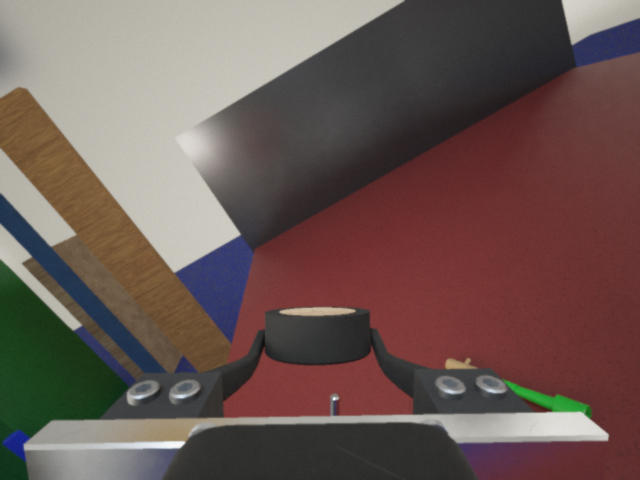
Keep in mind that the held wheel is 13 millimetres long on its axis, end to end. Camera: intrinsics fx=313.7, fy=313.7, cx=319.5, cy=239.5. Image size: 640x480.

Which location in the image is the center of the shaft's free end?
(334, 395)

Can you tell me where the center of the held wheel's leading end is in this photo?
(317, 351)

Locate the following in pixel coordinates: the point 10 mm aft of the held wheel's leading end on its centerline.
(317, 321)

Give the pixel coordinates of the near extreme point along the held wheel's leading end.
(316, 366)

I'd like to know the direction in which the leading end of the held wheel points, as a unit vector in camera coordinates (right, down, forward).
[0.01, 0.99, -0.12]

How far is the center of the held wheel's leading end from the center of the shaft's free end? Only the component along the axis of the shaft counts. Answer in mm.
16 mm

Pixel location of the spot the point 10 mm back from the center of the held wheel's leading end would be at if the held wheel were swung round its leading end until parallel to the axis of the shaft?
(317, 323)

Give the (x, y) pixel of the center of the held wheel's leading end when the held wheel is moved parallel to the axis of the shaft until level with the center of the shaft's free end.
(318, 395)

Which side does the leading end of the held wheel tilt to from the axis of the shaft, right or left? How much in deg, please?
0°

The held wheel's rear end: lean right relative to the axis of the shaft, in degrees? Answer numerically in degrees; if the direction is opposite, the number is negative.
0

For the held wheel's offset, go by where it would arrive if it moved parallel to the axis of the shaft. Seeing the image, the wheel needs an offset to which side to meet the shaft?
The right

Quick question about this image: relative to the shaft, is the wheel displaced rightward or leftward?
It's displaced leftward.

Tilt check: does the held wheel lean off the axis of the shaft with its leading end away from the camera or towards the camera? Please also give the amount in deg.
towards, 15°

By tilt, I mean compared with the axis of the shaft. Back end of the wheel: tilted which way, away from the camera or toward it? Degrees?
Away from the camera, 15°

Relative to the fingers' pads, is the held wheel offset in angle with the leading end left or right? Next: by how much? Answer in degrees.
0°

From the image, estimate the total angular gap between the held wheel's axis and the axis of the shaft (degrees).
15°
